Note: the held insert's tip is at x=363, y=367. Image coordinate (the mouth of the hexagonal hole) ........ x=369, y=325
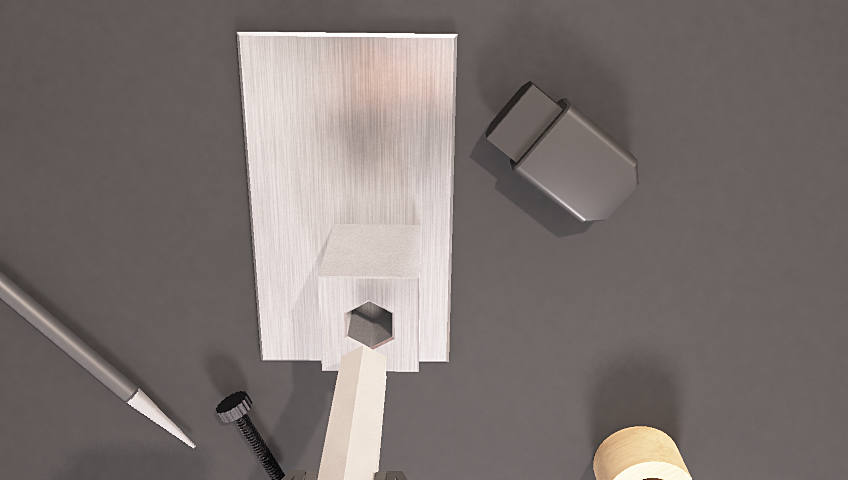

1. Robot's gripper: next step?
It's lined up and straight, so push it straight in.

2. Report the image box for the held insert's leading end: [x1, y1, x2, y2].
[341, 346, 386, 388]

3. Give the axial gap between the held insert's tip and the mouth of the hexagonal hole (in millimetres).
21.6 mm

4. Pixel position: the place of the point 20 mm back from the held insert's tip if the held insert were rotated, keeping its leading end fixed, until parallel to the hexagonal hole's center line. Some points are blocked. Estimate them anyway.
x=357, y=412

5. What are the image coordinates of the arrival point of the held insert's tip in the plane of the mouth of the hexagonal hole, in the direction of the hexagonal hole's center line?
x=369, y=327
